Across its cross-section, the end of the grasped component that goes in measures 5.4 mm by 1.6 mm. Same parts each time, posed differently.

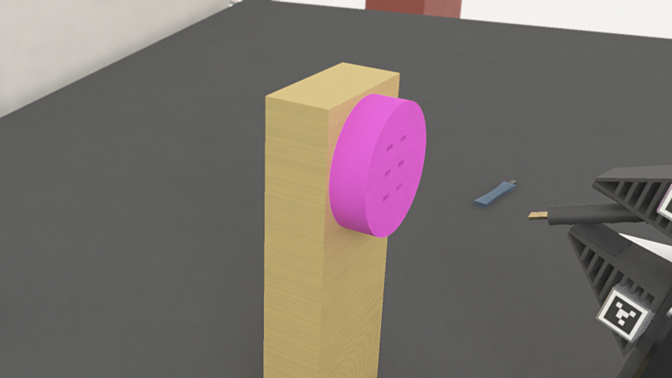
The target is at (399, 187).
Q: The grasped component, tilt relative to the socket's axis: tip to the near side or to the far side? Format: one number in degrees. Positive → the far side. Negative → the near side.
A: +5
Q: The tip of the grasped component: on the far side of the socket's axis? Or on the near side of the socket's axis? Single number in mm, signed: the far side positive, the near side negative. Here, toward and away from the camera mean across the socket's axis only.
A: +0.7
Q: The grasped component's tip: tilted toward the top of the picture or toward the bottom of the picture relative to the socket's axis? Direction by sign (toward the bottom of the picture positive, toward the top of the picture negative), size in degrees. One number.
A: +16
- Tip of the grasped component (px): (530, 216)

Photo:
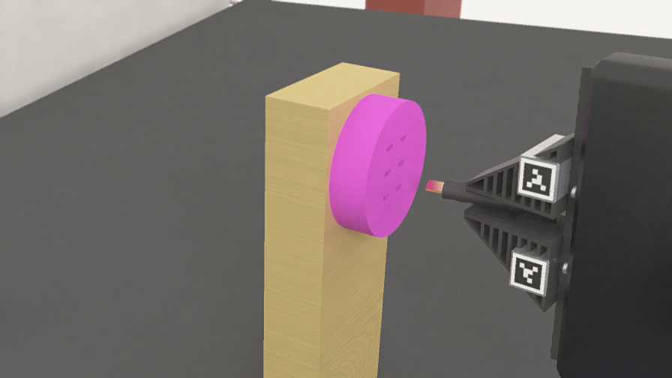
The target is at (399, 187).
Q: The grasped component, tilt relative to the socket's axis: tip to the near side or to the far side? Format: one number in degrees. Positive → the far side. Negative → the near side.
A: 0
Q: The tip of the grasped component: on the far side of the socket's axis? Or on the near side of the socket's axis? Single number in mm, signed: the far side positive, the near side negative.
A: +4.3
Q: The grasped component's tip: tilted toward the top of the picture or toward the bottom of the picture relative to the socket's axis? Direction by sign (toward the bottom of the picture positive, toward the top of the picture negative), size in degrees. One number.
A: +3
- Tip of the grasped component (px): (427, 185)

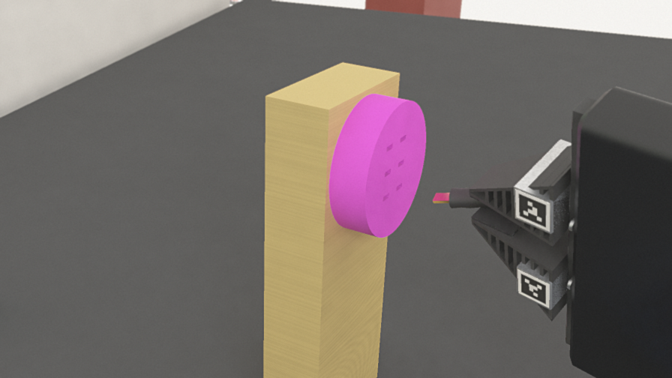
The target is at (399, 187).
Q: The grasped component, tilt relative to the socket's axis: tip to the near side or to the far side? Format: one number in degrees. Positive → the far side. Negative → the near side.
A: +7
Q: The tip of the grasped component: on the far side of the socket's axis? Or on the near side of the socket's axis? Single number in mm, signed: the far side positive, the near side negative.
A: -1.1
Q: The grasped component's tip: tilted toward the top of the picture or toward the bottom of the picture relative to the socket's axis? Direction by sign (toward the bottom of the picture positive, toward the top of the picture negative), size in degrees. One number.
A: +13
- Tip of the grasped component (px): (434, 198)

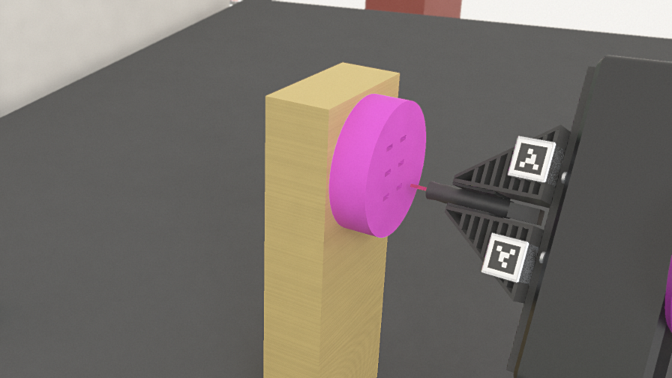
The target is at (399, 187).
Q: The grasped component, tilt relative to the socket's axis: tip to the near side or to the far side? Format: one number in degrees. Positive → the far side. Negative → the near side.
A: 0
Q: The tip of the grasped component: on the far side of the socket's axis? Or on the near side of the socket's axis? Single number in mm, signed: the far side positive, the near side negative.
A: +4.8
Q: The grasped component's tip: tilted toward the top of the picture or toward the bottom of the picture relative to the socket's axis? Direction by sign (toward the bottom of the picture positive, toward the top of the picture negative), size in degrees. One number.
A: 0
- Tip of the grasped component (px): (412, 185)

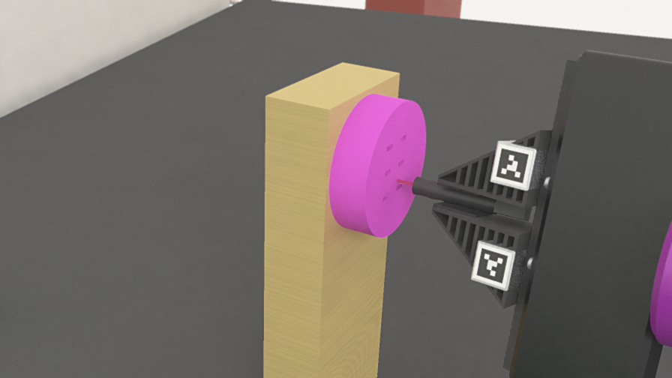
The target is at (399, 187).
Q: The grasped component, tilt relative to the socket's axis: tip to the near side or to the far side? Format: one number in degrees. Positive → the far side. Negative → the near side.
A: 0
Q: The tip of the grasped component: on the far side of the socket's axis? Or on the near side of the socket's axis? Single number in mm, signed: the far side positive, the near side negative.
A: -2.8
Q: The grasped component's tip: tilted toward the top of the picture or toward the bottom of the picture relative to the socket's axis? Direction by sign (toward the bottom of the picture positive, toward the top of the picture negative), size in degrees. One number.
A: 0
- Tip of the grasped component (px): (398, 181)

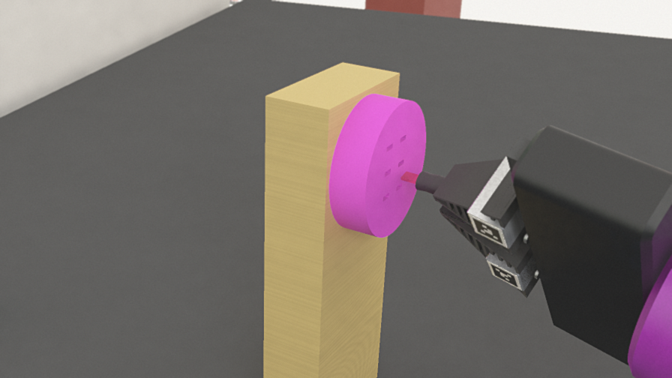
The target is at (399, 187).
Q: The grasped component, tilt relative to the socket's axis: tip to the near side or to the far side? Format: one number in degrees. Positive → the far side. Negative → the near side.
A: +4
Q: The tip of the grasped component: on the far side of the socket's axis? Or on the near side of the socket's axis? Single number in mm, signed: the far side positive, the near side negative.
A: -1.9
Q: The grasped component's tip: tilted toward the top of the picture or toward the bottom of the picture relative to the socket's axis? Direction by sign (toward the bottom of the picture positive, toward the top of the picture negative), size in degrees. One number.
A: -2
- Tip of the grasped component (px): (403, 175)

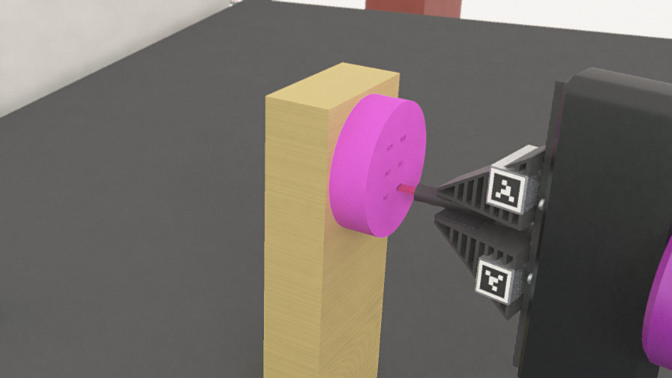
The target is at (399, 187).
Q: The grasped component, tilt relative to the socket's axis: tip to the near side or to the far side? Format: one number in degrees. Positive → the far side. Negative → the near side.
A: 0
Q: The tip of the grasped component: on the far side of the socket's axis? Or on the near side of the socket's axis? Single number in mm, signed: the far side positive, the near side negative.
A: 0.0
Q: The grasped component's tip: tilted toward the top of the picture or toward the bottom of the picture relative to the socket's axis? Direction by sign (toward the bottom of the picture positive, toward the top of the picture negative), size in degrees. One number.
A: 0
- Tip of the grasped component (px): (400, 187)

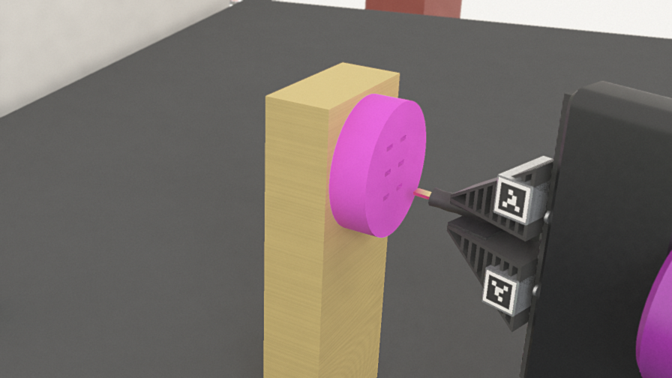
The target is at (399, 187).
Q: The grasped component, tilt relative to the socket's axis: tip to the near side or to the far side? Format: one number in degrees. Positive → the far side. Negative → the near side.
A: -1
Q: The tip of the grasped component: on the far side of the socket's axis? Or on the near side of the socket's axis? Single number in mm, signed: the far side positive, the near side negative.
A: +4.5
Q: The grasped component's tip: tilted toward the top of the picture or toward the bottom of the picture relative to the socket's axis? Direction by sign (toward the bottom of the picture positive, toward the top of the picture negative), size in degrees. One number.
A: -3
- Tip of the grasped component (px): (415, 191)
